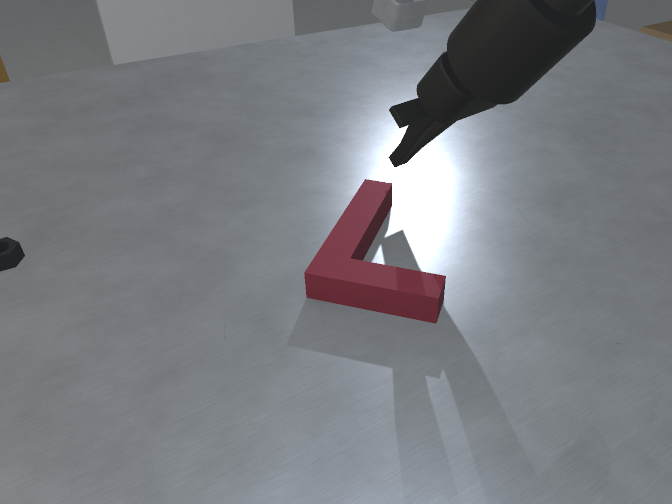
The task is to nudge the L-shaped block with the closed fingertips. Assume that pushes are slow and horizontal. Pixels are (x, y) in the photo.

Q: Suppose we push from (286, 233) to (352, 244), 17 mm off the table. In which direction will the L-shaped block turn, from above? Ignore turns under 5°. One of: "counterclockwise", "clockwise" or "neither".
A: neither
